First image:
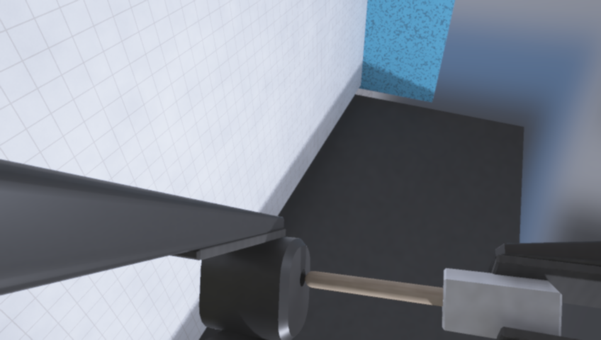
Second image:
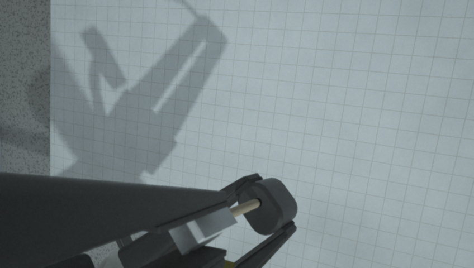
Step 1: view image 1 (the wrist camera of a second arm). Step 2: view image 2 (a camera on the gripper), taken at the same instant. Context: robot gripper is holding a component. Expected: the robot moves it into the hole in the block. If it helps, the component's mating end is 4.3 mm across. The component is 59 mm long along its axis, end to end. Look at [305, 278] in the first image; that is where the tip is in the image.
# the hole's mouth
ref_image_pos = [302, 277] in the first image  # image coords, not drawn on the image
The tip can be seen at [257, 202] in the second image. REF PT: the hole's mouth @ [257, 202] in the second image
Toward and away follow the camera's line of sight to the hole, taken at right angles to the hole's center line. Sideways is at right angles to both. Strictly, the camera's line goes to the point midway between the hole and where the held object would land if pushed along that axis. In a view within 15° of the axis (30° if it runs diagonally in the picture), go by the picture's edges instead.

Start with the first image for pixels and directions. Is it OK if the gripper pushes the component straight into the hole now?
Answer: Yes. It's lined up and straight, so slide it straight in.

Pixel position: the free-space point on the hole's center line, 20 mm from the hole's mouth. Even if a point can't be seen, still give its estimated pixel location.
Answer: [375, 287]

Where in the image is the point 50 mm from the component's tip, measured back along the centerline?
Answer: [509, 306]

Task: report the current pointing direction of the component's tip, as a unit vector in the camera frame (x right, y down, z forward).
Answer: [-0.94, -0.03, 0.35]

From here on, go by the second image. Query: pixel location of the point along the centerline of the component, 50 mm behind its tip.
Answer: [199, 226]

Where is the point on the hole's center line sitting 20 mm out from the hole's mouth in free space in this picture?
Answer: [239, 209]

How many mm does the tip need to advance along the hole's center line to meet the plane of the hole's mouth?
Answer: 1 mm

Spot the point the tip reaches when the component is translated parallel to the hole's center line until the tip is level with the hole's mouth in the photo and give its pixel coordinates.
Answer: [257, 202]

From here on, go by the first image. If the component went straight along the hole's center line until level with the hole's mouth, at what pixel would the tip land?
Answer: [302, 277]

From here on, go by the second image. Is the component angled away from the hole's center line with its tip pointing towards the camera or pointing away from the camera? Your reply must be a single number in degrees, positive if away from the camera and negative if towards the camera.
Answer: 0.0
